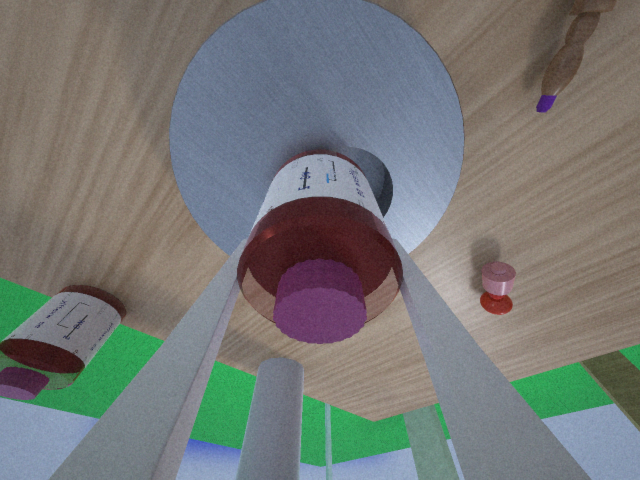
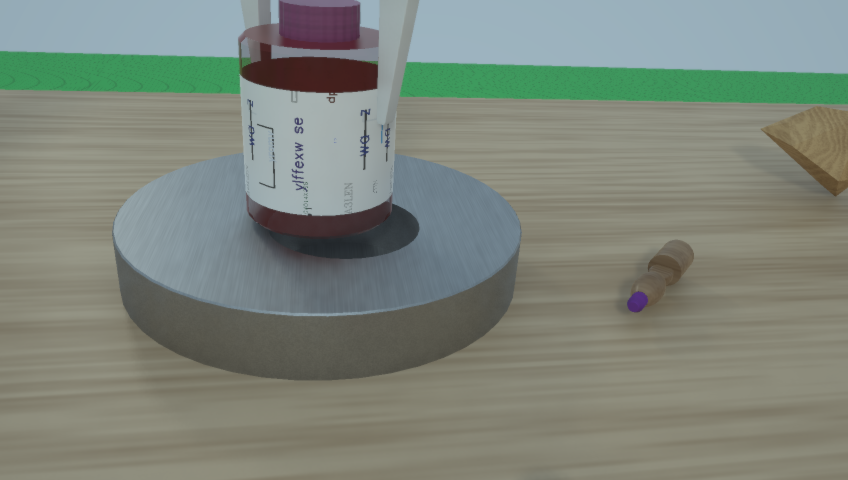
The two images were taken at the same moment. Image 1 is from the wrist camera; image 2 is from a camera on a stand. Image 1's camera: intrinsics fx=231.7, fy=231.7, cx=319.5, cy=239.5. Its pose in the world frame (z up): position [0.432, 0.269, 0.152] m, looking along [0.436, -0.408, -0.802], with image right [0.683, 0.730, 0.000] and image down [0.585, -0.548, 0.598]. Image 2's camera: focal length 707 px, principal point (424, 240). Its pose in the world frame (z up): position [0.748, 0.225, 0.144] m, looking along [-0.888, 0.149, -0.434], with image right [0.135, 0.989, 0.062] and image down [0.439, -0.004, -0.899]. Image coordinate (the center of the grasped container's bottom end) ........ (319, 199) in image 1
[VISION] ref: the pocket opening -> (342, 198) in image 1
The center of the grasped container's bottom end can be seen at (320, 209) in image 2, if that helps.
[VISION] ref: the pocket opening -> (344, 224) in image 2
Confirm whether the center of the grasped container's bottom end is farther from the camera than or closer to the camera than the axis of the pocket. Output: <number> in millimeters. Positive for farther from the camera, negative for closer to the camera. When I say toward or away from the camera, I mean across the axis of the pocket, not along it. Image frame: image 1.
-2.0
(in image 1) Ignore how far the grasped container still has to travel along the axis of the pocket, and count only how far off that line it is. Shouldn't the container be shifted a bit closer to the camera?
No
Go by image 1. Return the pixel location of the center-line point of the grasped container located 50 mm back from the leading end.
(319, 252)
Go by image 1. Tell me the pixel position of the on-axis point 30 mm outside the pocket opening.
(346, 225)
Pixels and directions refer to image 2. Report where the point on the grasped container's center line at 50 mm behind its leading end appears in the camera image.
(320, 89)
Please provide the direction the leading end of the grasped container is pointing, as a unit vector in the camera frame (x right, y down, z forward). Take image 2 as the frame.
[-0.06, 0.90, 0.43]
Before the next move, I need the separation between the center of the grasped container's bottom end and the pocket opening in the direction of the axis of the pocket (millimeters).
2.0 mm
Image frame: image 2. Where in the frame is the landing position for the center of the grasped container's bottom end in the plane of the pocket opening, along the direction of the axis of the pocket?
(320, 214)
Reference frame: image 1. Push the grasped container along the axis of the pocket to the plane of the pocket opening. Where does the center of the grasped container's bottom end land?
(319, 197)
